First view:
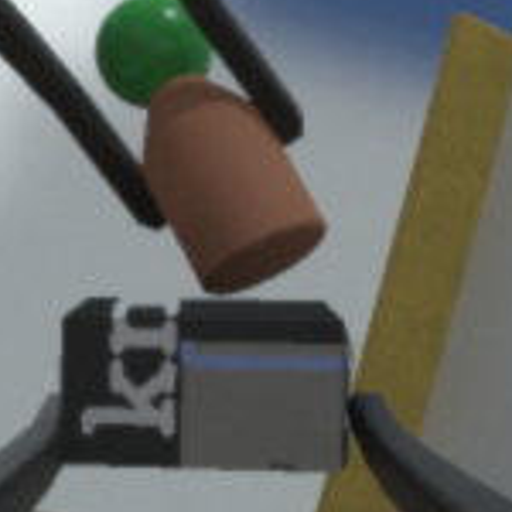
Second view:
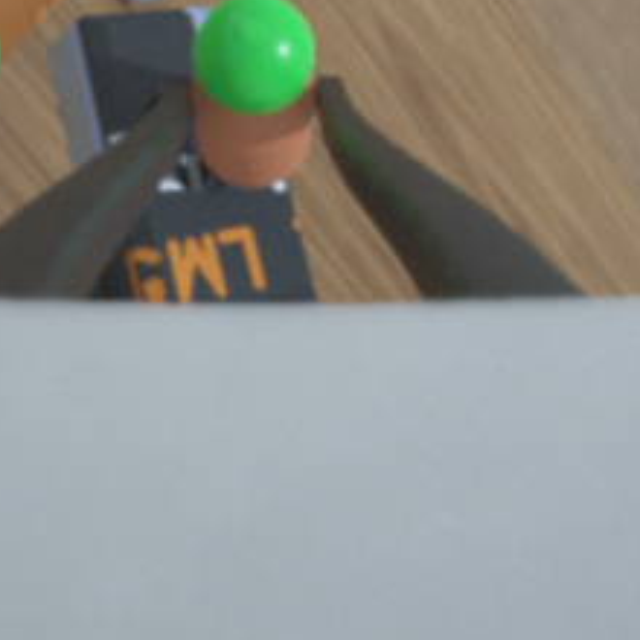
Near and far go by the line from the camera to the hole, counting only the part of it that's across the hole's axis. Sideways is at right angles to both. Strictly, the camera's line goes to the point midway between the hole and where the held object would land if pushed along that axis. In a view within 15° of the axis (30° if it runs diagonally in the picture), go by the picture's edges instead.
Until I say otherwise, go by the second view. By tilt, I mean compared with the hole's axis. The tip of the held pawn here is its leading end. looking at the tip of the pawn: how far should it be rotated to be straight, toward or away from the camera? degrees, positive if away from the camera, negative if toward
-26°
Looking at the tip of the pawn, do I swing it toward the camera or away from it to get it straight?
Toward
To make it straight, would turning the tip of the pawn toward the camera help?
Yes
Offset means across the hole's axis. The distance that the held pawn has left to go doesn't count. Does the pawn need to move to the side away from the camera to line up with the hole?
No
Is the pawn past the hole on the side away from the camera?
Yes
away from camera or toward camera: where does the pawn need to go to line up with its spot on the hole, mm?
toward camera, 4.4 mm
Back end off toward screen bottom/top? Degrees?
Toward screen top, 17°
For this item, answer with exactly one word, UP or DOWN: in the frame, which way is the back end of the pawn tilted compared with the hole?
UP
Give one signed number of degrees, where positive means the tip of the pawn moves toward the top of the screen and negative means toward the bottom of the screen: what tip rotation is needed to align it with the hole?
17
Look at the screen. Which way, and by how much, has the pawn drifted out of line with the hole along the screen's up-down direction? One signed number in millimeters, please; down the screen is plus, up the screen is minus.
+3.9 mm
